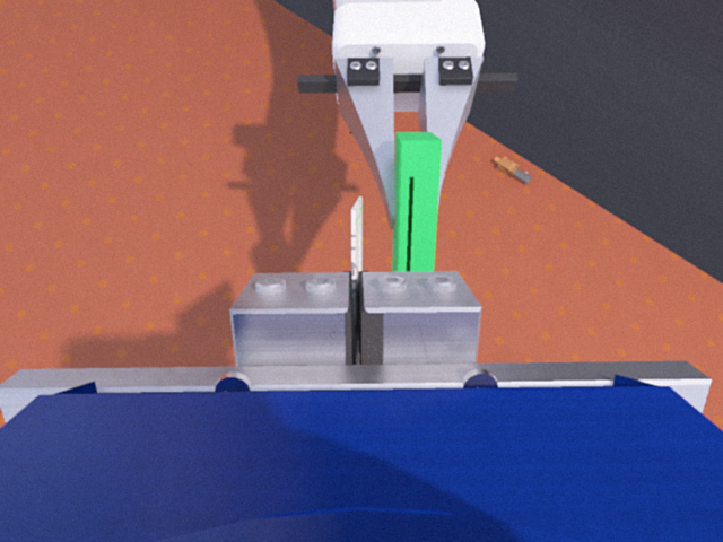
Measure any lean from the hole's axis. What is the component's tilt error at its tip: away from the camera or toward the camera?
The tip is off by 11° away from the camera.

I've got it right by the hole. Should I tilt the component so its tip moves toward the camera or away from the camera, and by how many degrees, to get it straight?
Tip toward the camera, 11°

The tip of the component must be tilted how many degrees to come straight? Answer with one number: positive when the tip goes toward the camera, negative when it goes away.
+11°

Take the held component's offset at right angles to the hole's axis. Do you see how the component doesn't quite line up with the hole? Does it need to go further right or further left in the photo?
It needs to go further right.

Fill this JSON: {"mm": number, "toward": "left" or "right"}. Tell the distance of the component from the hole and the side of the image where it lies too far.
{"mm": 21, "toward": "left"}

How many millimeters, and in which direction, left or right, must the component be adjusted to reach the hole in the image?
21 mm, right

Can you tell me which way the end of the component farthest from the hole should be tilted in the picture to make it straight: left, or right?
Left

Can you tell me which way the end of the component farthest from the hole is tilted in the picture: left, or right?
Right

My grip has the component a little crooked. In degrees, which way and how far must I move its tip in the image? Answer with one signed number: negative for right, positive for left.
-2°

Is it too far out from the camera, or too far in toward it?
Too far out from the camera, 2 mm.

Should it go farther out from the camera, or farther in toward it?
Farther in toward the camera, 2 mm.
